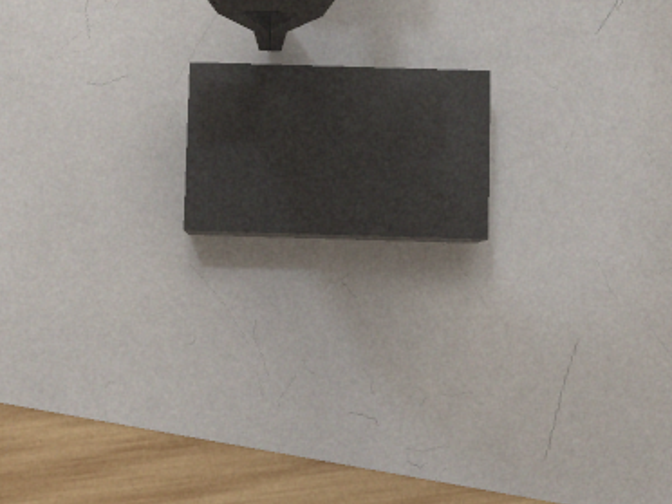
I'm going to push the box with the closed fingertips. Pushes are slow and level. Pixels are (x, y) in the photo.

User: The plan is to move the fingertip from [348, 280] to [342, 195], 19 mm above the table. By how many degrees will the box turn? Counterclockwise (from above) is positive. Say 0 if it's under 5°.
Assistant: 0

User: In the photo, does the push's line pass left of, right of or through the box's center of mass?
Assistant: Through it

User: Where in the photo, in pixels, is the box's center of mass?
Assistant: [336, 154]

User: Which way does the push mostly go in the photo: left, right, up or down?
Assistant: up
